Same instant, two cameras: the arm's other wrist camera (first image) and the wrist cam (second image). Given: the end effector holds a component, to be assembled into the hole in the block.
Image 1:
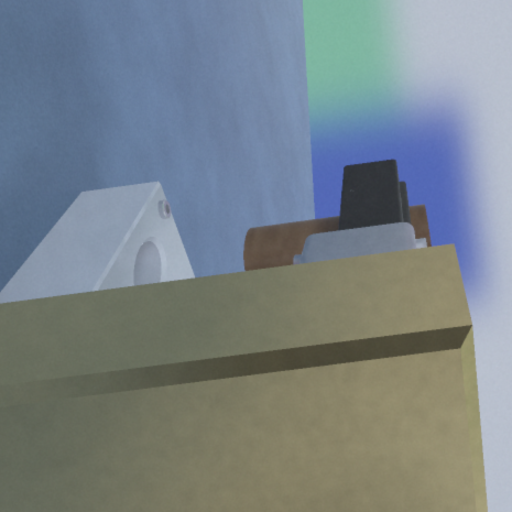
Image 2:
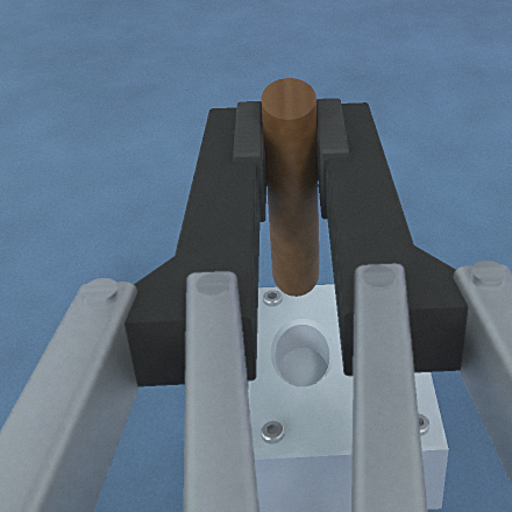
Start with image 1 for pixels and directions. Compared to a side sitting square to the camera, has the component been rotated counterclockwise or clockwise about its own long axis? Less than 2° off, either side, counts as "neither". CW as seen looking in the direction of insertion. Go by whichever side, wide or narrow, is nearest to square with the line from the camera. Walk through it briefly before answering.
Across its tip, its midline runs from (245, 235) to (256, 271)
Square to the camera, that would run from (248, 232) to (254, 275)
So it's rolled about 31° counterclockwise
So: counterclockwise
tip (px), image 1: (251, 254)
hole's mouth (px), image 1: (151, 272)
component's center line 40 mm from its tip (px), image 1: (419, 231)
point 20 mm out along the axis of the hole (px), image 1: (234, 260)
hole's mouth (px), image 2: (302, 351)
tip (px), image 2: (295, 269)
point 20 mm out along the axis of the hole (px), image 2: (299, 286)
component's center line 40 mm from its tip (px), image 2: (289, 107)
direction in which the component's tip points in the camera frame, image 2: [0.02, 0.85, 0.53]
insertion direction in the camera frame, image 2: [0.02, 0.85, 0.53]
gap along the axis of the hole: 24.1 mm
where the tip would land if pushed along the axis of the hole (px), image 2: (299, 348)
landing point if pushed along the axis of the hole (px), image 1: (151, 267)
